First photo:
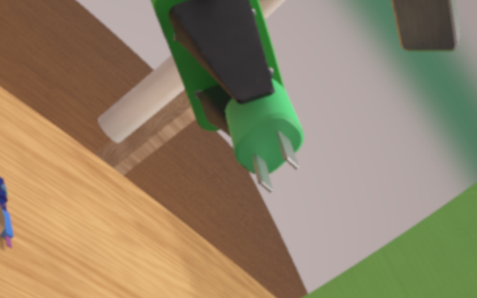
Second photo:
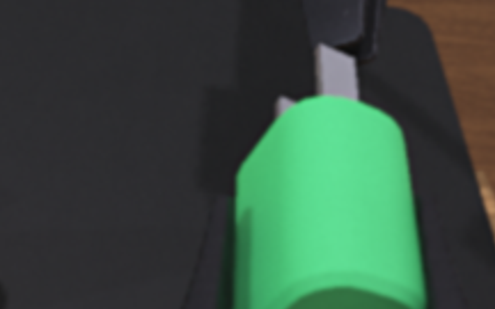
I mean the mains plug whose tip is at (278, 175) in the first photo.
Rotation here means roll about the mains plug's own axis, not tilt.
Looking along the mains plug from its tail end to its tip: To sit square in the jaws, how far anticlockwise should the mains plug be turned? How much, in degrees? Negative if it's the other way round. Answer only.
31
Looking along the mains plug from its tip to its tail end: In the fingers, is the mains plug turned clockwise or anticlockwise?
Anticlockwise
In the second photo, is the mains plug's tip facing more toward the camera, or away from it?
Away
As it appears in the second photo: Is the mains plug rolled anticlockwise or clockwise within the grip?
Clockwise
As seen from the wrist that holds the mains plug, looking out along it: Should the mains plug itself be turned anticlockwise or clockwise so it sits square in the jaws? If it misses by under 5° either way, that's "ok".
Anticlockwise
